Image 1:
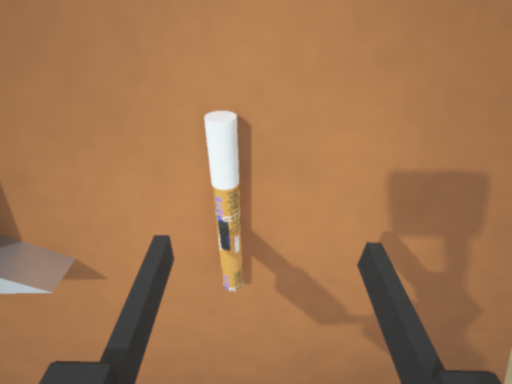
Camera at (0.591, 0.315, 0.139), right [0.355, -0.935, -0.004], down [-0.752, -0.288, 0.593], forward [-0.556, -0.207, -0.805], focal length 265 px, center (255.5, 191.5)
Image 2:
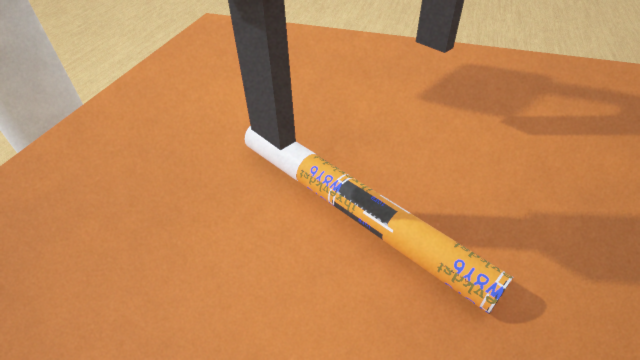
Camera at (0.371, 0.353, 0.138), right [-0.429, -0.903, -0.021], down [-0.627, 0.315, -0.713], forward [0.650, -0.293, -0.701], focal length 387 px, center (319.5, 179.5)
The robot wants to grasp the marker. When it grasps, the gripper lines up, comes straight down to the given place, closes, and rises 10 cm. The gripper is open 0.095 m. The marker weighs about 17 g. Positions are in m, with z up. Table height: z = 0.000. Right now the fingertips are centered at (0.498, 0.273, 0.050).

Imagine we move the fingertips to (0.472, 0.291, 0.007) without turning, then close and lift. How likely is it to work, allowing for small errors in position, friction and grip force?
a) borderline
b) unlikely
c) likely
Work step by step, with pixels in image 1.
Open fingertips: (154, 216) and (296, 222)
Their height above the table: 0.007 m
Way in: clear.
The fingers overlap it by 0.009 m from their tips.
Width at the pads: 0.015 m
Once gripped, the pads press on it head-on.
Weight: about 17 g
Center of mass: (228, 218), 0.002 m horizontally from the middle of where it's gripped
The pads can hold that.
Answer: c
